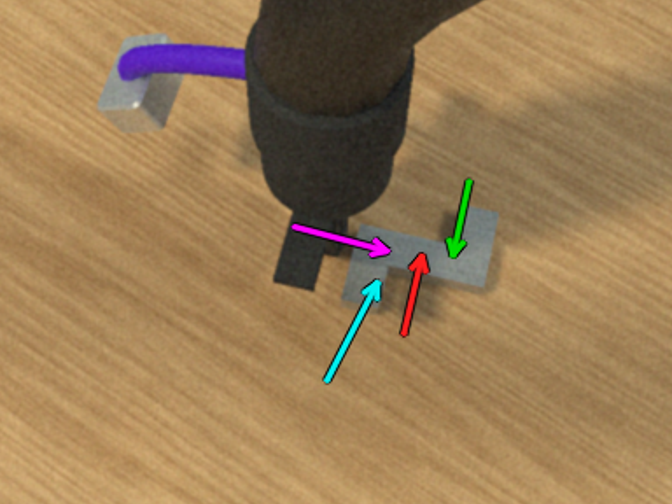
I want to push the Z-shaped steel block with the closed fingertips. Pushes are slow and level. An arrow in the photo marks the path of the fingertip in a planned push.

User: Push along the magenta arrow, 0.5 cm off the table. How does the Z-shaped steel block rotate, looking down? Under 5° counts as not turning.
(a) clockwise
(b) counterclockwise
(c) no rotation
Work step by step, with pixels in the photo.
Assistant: The push goes from [294, 226] to [387, 251].
In the photo, it goes mostly right.
The center of mass is at [420, 259].
The push's line passes through the center of mass.
Pushing right, through the center of mass, slides it with almost no turn.
Answer: c
